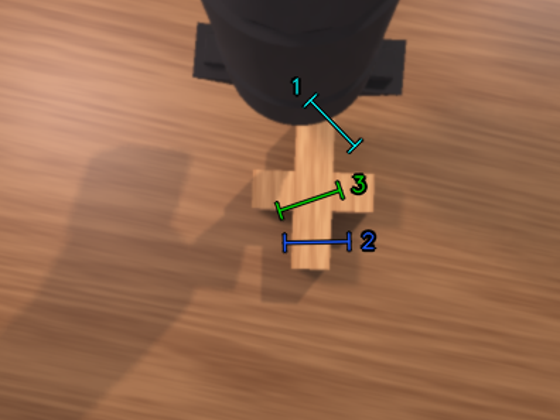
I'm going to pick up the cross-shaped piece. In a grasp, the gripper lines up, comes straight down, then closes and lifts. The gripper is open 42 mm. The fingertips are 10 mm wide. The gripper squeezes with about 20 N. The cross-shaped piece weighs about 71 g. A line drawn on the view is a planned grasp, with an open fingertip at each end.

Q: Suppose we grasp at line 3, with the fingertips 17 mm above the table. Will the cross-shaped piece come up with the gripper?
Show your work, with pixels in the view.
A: Open fingertips: (279, 210) and (340, 190)
Way in: a finger hits the cross-shaped piece at (355, 193).
Answer: No.
